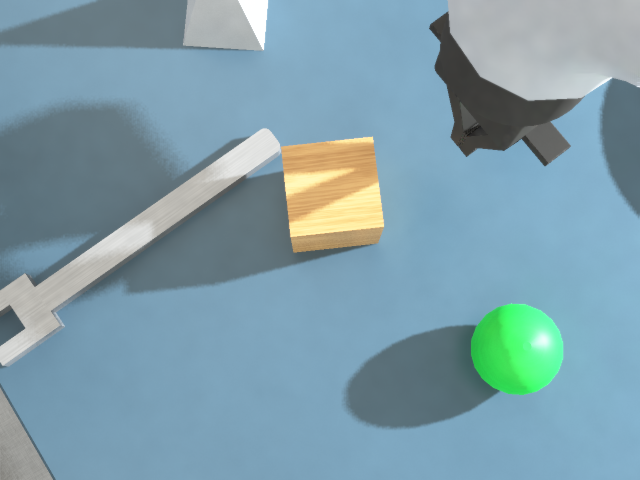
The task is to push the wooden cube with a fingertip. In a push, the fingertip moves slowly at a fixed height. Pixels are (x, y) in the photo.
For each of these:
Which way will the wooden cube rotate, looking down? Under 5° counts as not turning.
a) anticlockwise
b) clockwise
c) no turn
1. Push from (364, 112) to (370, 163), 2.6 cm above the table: b
